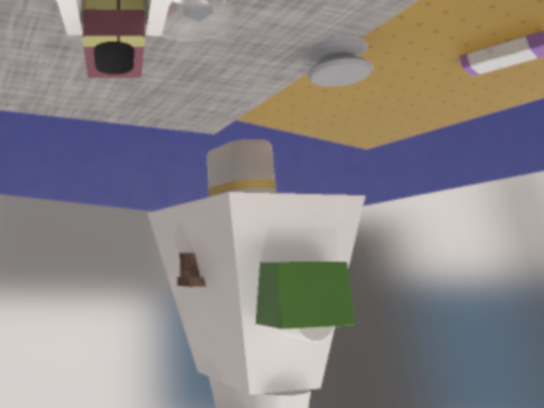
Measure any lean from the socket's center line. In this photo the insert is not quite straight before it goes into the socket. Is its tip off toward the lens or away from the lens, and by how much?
Toward the lens, 4°
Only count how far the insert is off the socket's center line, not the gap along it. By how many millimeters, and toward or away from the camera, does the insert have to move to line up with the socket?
2.6 mm away from the camera.
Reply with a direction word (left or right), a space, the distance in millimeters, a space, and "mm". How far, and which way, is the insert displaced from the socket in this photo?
right 32.8 mm
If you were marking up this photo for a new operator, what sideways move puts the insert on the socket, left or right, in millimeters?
Left, 32.8 mm
